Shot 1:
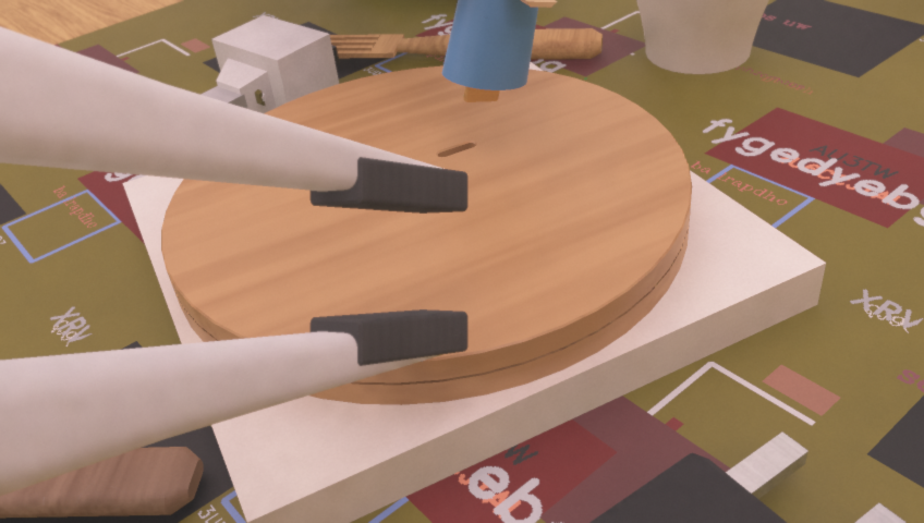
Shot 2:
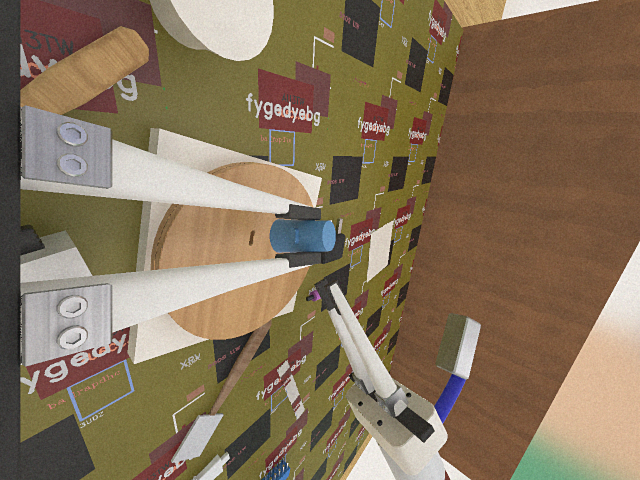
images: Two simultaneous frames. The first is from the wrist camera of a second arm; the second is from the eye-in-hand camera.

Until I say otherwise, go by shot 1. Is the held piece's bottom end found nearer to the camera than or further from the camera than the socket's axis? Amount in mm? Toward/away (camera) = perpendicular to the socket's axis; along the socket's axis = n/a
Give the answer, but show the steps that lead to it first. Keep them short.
Shot 1: tip at (480, 100), socket at (456, 148)
Shot 2: tip at (272, 235), socket at (251, 238)
Let g be the gap along the axis, d the offset away from shot 1's camera, and s the offset to the right in shot 1
s ≈ 7.9 mm
In shot 1 it looks 12.1 mm out along the axis: 0.87 g + 0.5 d - 0.01 s = 12.1
In shot 2 it looks 12.6 mm out along the axis: 0.64 g - 0.76 d + 0.06 s = 12.6
Solving: g = 15.6 mm, d = -2.8 mm
Answer: nearer, 2.8 mm
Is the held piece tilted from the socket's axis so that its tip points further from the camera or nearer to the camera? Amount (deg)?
nearer, 5°
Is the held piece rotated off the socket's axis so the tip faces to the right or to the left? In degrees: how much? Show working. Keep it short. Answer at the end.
Tip at (480, 100)
20 mm back along its center line: (494, 27)
If it were straight, that would be at (474, 29)
The difference has a component of 20.2 px to the right
At about 3.92 px/mm, that's 20.2 / 3.92 = 5.2 mm
Its back end leans asin(5.2 / 20) = 15° that way, so its tip points to the left
Answer: left, 15°
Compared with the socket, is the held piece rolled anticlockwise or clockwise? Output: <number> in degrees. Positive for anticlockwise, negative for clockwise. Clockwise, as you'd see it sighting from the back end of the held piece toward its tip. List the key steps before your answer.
Across its tip, its midline runs from (464, 100) to (496, 99)
Matched to the socket, that would run from (464, 100) to (496, 99)
So it's rolled about 0°
Answer: 0
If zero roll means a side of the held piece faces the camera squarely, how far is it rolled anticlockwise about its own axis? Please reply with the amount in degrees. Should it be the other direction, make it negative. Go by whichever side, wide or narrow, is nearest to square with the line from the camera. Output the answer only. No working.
32
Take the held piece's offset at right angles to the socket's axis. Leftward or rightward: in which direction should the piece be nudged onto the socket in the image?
Leftward
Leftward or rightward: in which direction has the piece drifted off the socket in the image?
Rightward
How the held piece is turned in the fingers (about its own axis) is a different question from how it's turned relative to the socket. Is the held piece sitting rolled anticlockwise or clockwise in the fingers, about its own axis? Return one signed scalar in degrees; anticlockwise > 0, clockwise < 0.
0
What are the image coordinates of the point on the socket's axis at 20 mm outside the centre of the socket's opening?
(449, 84)
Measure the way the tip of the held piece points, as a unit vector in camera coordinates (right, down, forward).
[-0.16, 0.84, 0.52]
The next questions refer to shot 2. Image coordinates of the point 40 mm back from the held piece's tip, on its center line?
(316, 235)
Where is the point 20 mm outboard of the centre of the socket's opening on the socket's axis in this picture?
(269, 245)
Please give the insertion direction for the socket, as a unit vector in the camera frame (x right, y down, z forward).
[-0.76, -0.27, 0.59]
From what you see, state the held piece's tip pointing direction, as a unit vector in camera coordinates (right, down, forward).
[-0.81, 0.00, 0.59]
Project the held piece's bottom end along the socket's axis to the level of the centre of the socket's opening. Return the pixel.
(259, 230)
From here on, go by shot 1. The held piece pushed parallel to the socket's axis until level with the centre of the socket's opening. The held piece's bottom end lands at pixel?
(485, 150)
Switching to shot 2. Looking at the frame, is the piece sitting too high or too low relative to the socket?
Too high
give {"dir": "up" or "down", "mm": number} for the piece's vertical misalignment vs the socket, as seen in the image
{"dir": "up", "mm": 7.5}
